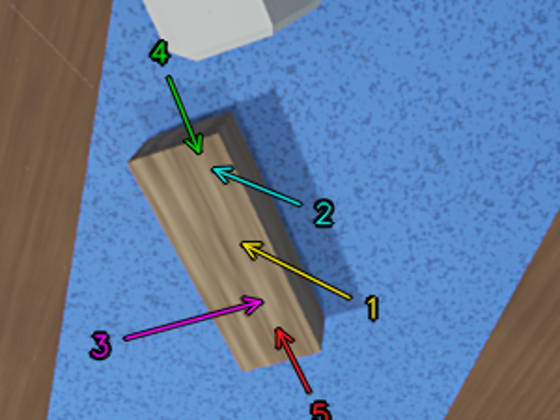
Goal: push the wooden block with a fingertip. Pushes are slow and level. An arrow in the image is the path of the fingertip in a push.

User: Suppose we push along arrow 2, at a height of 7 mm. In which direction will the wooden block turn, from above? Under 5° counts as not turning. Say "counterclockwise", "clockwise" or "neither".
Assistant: counterclockwise
